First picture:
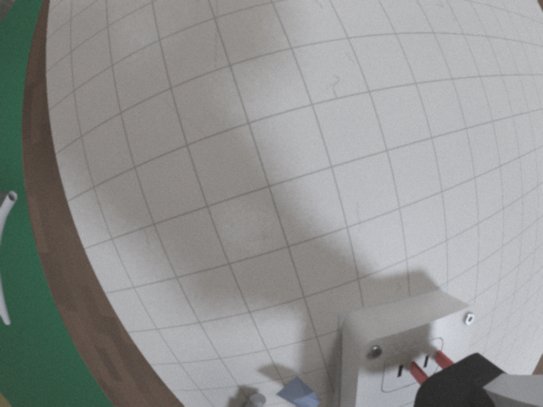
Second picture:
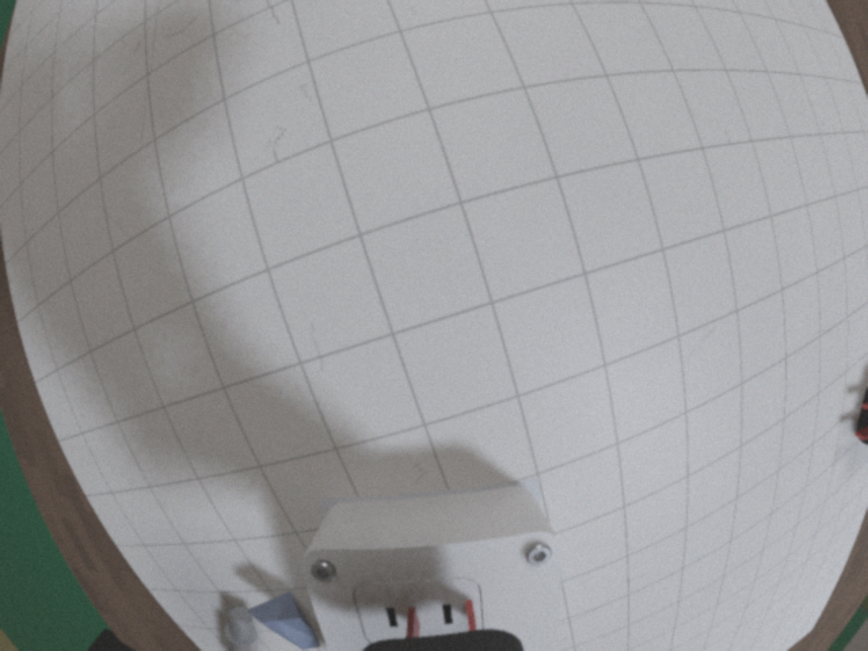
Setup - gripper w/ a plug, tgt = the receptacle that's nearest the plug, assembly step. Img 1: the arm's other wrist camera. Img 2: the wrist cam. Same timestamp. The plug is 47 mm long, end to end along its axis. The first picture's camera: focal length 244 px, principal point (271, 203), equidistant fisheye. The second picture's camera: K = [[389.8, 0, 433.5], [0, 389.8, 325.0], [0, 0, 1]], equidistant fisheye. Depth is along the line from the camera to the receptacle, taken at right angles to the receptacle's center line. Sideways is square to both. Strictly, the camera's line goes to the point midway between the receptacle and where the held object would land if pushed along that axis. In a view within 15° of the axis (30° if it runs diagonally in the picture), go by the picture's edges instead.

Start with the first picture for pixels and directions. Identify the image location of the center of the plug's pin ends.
(424, 361)

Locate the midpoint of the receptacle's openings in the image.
(413, 366)

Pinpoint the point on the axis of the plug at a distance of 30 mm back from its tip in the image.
(465, 403)

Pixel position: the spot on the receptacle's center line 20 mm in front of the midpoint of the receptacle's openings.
(438, 395)

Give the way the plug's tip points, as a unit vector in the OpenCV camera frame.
[0.00, 0.00, 1.00]

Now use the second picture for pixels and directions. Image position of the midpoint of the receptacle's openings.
(419, 616)

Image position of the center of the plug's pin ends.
(442, 612)

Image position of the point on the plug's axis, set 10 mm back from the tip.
(443, 641)

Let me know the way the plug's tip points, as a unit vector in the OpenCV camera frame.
[0.00, 0.00, 1.00]

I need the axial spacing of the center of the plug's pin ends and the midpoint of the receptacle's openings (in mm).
0.2 mm

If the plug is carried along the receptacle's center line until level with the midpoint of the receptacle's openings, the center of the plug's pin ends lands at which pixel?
(442, 611)

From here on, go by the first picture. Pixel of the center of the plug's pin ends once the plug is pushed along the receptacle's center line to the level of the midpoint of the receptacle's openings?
(424, 360)

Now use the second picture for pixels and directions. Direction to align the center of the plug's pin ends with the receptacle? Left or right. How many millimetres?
left, 5.1 mm

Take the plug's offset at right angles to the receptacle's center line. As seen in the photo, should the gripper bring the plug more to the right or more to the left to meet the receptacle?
It should bring it more to the left.

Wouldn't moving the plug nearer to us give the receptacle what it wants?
No

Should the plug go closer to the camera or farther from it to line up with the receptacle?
Farther

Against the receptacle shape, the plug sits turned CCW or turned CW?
CCW
